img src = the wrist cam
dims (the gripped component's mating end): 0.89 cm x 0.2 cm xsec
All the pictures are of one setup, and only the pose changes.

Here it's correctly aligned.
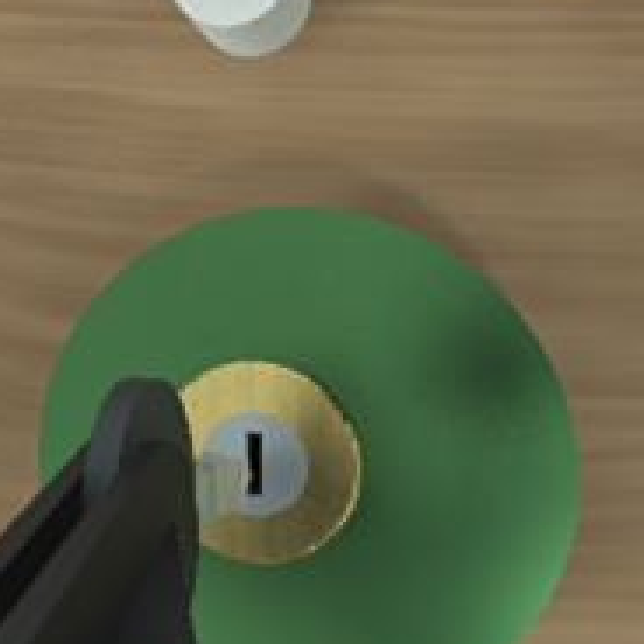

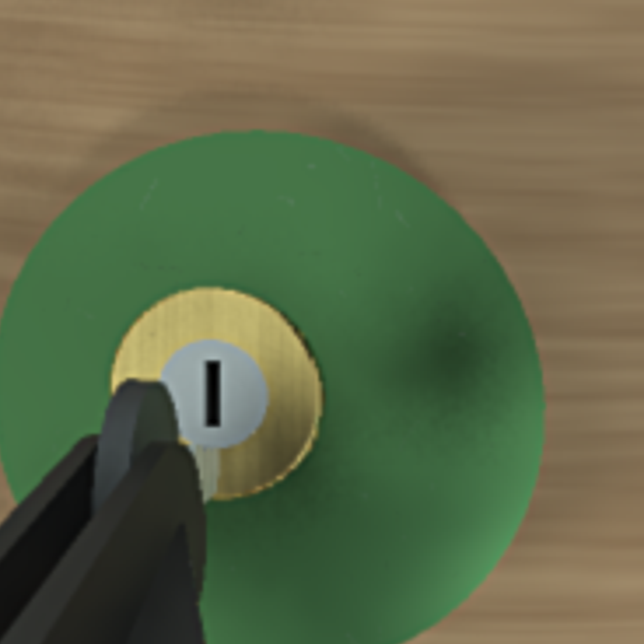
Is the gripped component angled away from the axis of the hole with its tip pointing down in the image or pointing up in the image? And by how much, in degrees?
up, 1 degree
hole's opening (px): x=212, y=394

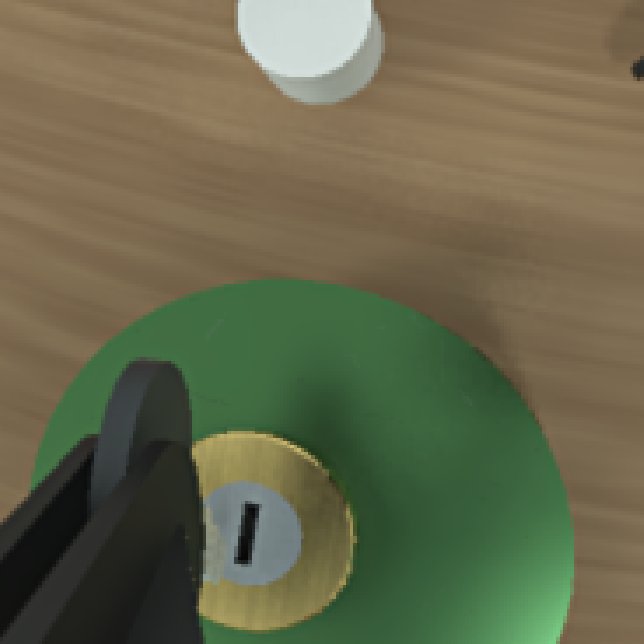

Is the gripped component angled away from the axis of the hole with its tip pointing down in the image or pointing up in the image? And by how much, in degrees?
down, 20 degrees
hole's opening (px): x=247, y=533

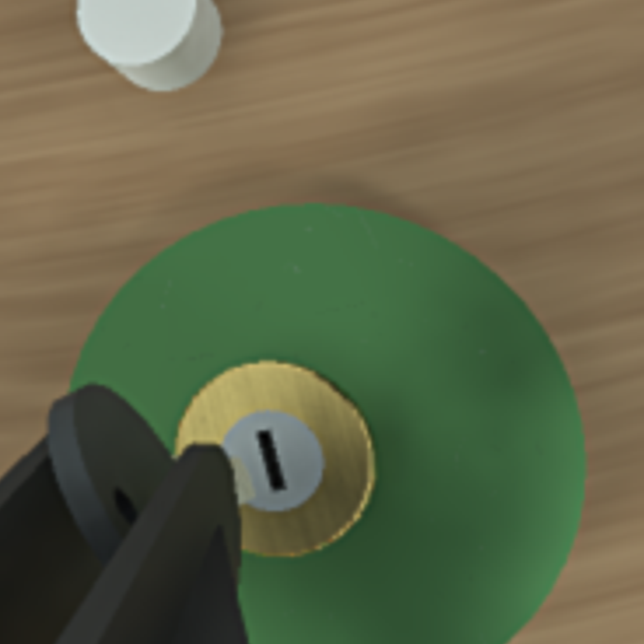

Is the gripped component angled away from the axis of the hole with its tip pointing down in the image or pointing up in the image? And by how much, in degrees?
0 degrees
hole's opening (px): x=271, y=460

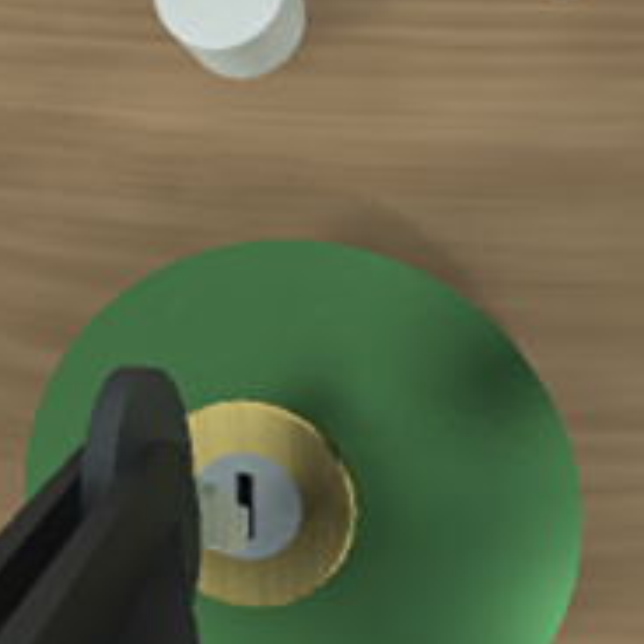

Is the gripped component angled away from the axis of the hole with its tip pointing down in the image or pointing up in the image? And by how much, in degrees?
down, 12 degrees
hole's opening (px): x=245, y=506

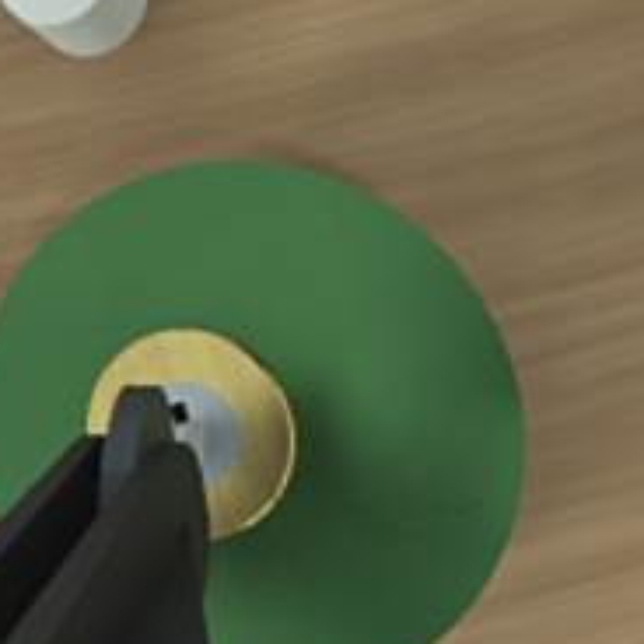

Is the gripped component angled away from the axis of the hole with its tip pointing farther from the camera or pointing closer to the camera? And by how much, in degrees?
farther, 6 degrees
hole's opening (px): x=186, y=435
